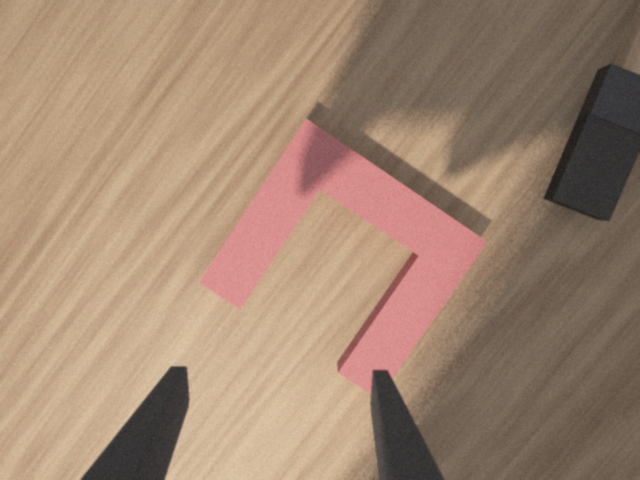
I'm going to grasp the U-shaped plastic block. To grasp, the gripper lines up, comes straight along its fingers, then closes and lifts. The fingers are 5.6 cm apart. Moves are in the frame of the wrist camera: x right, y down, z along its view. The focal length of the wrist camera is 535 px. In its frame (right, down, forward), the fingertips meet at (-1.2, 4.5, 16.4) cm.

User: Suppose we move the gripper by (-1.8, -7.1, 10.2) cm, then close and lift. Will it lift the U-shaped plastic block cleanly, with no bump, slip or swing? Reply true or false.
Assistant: false

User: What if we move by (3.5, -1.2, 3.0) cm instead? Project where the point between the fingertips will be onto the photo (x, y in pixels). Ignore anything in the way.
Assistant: (382, 330)

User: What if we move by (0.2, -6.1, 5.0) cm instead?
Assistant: (294, 198)

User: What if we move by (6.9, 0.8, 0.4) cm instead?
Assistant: (499, 406)

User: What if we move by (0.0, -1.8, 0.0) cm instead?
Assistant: (280, 326)

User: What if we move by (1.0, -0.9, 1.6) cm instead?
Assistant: (313, 345)

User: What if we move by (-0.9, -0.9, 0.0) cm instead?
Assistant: (251, 357)

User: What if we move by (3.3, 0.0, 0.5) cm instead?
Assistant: (384, 380)
